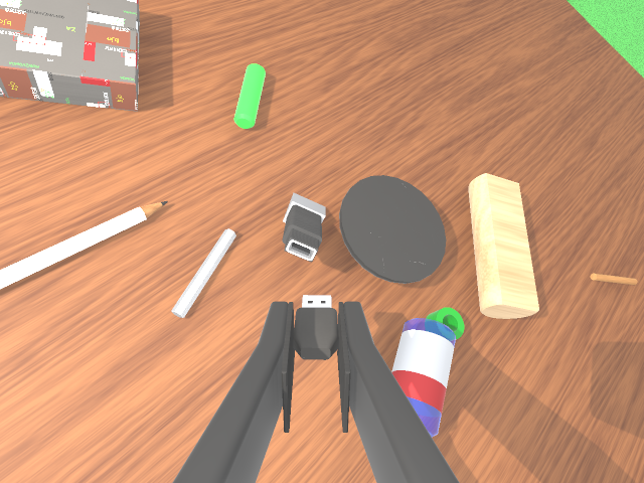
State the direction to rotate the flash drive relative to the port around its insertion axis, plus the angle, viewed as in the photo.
clockwise, 25°
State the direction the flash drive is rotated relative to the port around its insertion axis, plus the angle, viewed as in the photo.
counterclockwise, 25°
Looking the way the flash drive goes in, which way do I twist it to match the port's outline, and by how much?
Clockwise, 25°
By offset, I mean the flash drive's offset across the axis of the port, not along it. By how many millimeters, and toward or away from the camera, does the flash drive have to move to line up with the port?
4 mm toward the camera.
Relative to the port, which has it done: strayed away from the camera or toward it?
away
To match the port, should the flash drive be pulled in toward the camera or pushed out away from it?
Pulled in
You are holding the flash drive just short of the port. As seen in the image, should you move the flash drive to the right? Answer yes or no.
No
